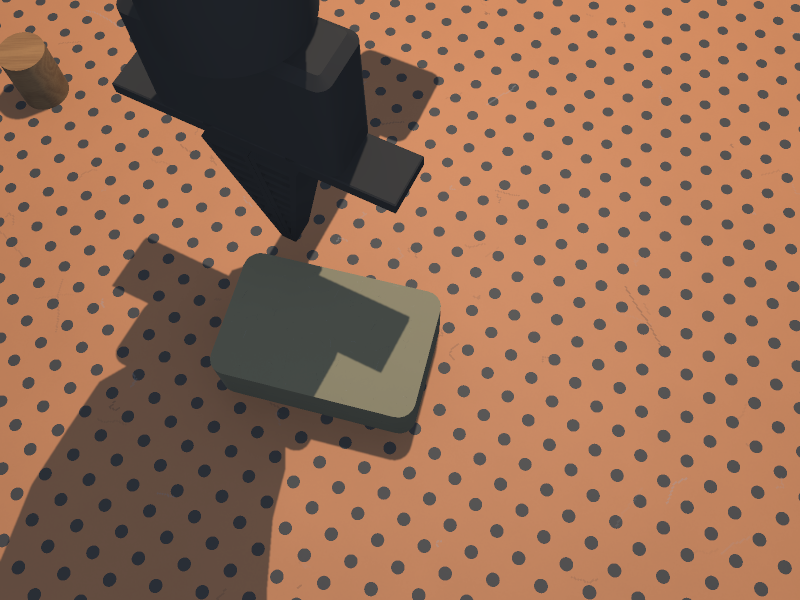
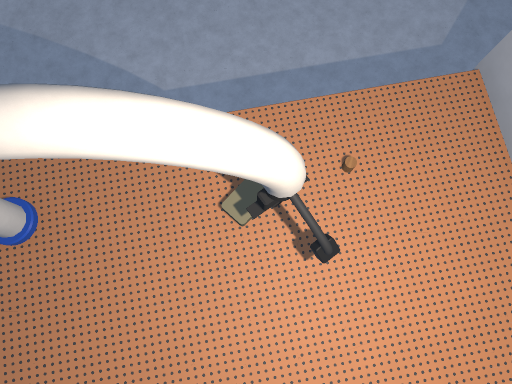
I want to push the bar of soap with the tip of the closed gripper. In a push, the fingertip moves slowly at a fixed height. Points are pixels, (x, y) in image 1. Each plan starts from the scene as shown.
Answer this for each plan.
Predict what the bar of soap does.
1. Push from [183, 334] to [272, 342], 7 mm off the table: It slides along with almost no turn.
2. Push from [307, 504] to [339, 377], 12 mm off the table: It slides, and turns counterclockwise by about 5° (seen from above).
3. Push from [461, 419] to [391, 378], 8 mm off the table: It slides along with almost no turn.
